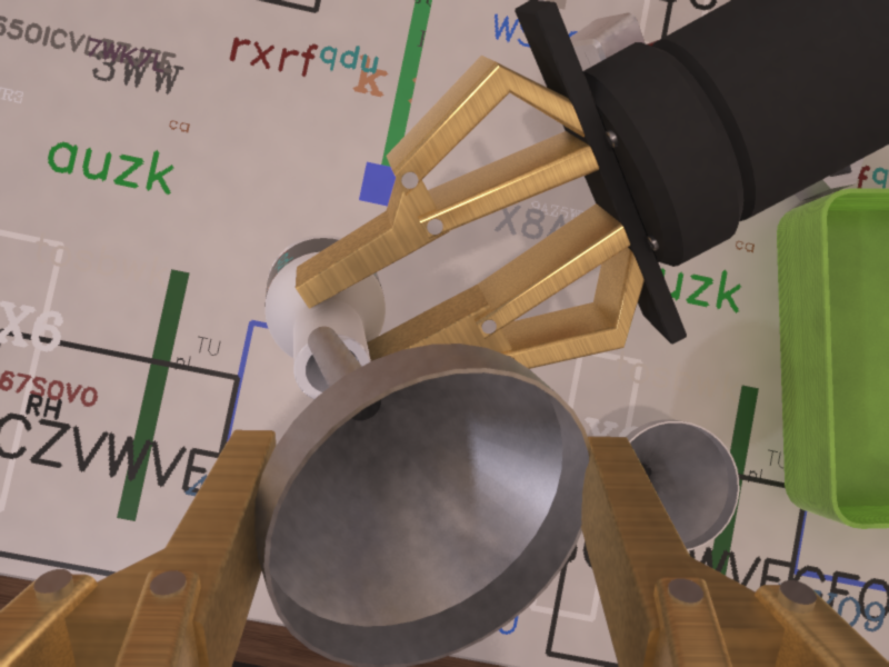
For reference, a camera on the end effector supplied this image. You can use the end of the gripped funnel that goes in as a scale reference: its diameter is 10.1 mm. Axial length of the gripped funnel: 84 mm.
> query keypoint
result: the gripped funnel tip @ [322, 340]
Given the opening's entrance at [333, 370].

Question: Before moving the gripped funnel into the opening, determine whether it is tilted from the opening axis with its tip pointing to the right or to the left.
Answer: Left
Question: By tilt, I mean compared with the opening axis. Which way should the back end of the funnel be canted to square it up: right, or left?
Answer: It should be canted left.
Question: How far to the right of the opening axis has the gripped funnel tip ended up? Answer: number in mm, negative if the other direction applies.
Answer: -2.0
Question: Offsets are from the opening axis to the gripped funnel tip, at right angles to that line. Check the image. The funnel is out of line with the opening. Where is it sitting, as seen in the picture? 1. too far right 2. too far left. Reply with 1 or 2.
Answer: 2
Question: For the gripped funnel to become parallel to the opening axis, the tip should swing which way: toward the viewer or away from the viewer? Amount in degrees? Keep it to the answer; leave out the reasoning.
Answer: Away, 1°
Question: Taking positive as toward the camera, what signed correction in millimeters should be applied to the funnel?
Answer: -11.4 mm
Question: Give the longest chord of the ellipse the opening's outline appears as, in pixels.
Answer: 55 px
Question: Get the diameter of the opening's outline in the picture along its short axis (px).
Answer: 48 px
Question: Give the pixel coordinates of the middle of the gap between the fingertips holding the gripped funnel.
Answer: [430, 474]
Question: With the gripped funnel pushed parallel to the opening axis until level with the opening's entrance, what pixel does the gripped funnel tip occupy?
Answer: [321, 333]
